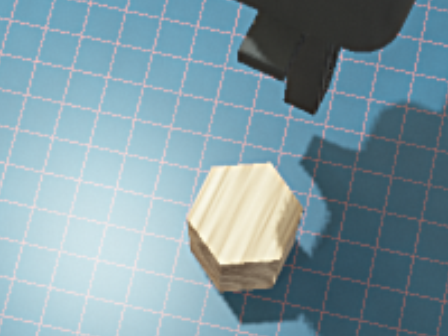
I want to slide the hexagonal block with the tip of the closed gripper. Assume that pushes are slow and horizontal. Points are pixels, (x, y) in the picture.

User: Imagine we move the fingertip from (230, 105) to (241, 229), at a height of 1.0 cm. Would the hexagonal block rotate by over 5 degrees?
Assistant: No
